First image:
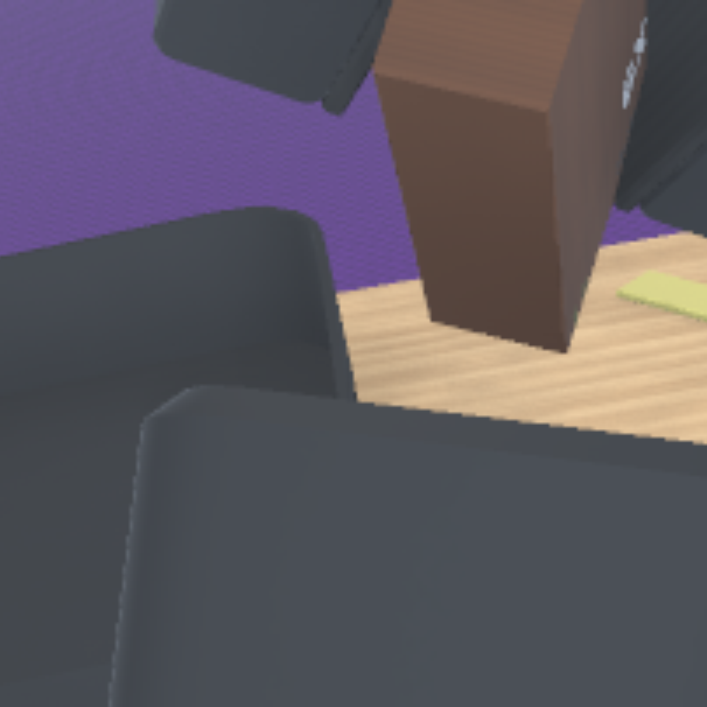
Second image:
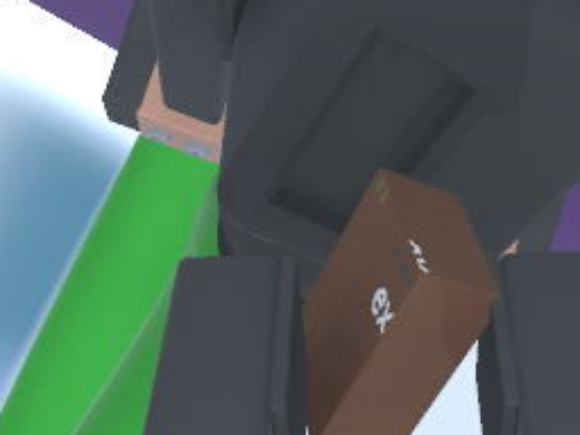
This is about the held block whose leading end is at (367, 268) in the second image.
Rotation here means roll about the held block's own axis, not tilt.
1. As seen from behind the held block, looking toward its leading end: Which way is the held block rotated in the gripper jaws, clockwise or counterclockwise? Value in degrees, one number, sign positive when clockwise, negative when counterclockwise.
+29
